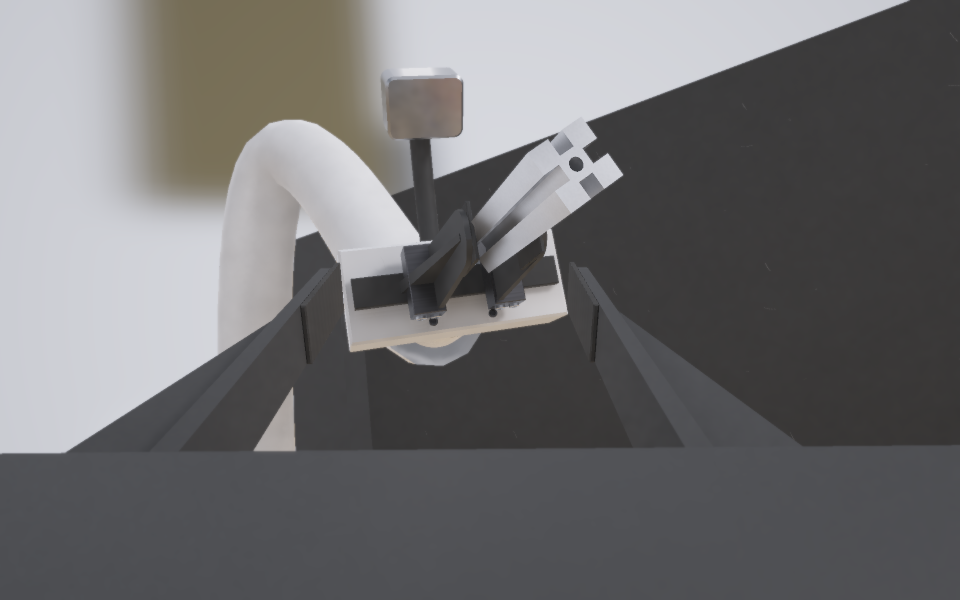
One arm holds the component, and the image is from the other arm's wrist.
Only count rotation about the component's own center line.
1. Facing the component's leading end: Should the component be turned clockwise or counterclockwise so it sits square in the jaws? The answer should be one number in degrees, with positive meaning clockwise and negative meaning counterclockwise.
28
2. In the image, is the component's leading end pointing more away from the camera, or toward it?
Toward
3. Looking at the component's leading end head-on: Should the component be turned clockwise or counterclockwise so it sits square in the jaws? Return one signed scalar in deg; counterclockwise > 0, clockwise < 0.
-28
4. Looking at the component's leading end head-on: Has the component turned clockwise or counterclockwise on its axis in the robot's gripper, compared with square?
Counterclockwise
